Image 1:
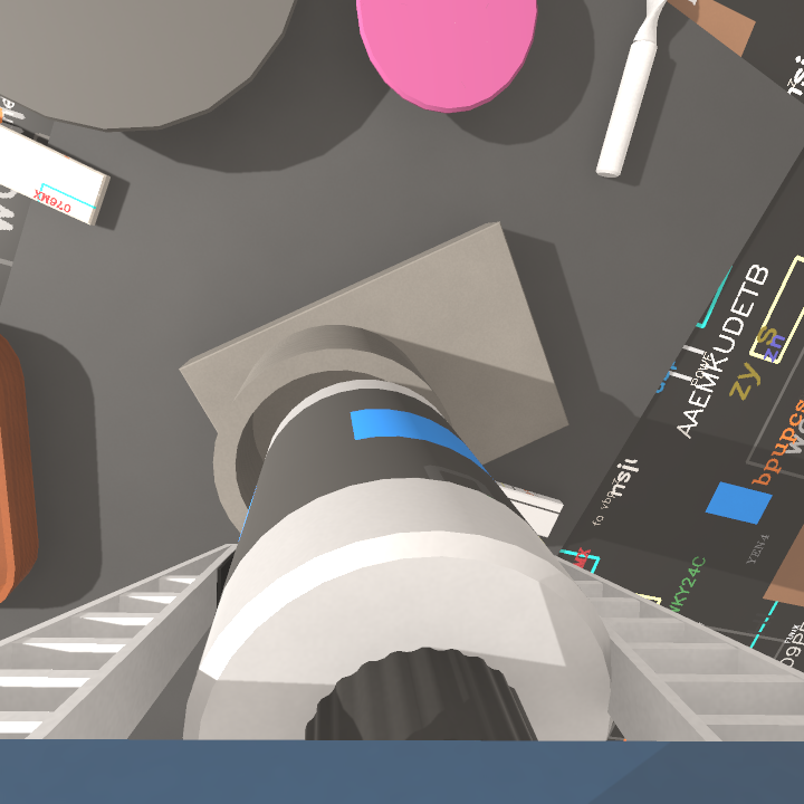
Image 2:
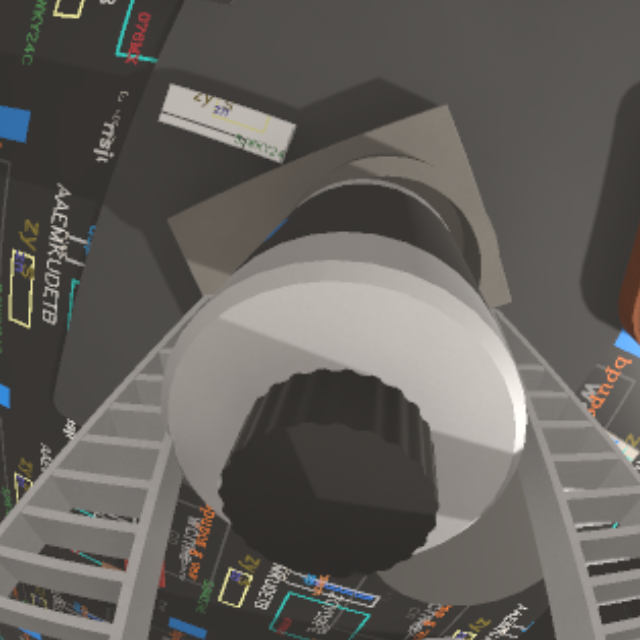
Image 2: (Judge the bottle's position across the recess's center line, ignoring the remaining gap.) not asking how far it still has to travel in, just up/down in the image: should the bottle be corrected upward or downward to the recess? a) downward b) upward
a
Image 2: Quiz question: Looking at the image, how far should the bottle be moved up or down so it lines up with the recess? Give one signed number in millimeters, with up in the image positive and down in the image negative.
-1 mm
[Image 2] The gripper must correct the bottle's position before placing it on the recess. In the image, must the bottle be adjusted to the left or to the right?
To the right
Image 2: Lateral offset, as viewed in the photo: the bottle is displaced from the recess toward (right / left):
Left
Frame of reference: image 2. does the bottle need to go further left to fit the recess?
no
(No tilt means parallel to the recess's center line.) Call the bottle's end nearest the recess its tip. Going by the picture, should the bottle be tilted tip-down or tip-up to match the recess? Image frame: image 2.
tip-down
